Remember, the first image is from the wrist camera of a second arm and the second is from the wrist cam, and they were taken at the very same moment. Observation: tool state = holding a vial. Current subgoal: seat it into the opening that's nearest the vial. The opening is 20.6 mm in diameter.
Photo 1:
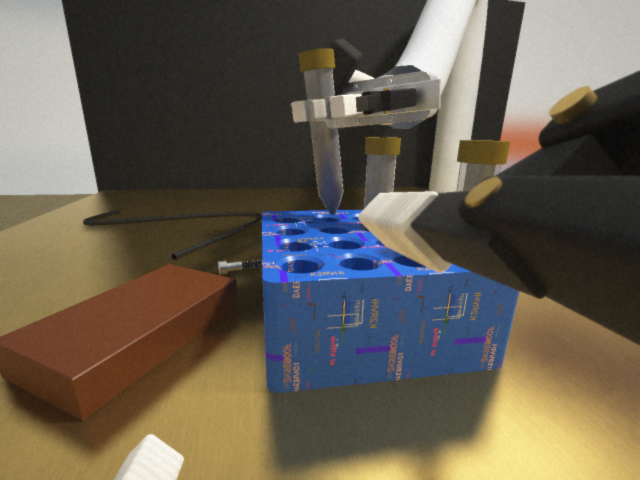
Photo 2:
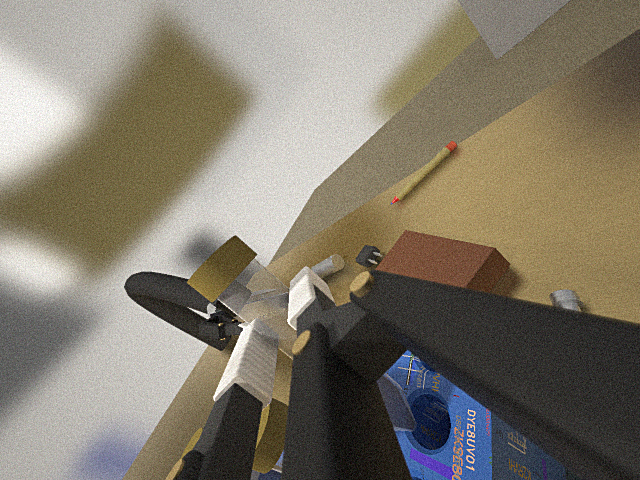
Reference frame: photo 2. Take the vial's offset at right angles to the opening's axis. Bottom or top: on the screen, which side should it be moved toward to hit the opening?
top

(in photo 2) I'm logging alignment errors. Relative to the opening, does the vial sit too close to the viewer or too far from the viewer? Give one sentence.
It sits too far from the viewer.

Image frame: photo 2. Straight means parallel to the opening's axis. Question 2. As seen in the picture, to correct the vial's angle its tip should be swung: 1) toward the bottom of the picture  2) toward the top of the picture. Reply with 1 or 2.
2

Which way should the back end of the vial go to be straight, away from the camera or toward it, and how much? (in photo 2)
Toward the camera, 3.5 degrees.

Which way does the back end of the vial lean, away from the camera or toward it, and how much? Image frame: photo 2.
Away from the camera, 3.5 degrees.

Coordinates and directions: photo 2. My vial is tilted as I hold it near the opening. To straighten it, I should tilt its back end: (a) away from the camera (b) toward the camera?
b
